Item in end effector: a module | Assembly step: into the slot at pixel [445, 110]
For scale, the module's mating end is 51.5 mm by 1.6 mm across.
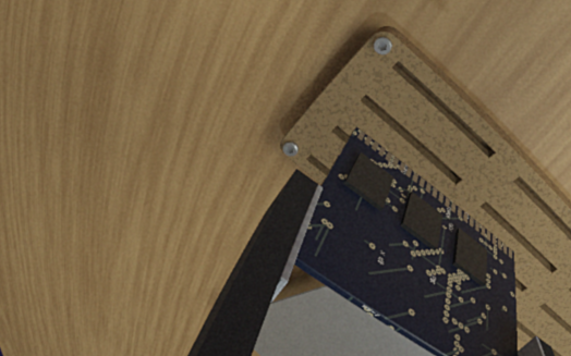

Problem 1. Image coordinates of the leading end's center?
(439, 194)

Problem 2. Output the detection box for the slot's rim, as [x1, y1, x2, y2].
[391, 61, 495, 158]

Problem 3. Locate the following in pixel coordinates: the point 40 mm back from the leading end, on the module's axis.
(417, 316)

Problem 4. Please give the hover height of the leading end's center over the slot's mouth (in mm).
71.7 mm

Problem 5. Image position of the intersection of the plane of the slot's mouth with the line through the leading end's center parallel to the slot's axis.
(449, 92)

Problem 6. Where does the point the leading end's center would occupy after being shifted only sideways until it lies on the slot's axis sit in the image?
(432, 219)

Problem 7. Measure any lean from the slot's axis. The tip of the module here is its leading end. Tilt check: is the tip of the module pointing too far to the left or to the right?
right

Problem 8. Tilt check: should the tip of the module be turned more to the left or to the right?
left

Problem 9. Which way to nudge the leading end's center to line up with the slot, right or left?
Left

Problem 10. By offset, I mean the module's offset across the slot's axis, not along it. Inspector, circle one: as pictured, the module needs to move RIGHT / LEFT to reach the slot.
Left

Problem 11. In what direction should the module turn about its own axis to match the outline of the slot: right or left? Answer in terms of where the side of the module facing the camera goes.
Right

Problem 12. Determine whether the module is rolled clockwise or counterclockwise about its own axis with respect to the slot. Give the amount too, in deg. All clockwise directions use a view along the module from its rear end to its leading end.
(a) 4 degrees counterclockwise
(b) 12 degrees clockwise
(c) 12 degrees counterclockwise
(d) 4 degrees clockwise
a

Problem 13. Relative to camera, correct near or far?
Far

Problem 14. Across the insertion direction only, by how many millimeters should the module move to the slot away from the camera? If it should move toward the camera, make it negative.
+7.8 mm
